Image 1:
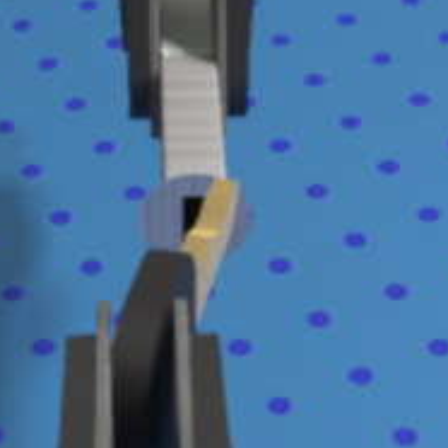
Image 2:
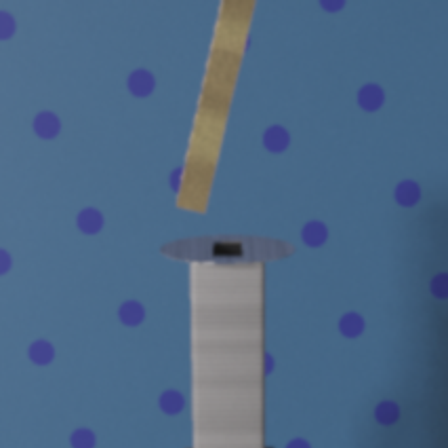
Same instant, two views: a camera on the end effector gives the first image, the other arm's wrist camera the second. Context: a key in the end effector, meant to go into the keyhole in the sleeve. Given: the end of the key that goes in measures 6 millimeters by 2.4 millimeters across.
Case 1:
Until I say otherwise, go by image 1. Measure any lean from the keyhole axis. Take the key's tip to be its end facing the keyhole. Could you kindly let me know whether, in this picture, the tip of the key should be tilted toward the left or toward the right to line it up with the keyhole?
The tip should be tilted toward the left.
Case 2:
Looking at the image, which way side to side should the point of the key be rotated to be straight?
Left
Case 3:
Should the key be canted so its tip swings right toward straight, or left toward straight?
Left
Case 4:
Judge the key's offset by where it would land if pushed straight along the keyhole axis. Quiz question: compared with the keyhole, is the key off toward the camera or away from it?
Toward it
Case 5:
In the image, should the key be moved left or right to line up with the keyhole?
Left
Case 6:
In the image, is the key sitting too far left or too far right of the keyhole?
Right
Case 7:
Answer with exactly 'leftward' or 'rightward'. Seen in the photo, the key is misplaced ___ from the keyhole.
rightward
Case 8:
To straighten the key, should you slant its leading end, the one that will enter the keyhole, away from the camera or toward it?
toward
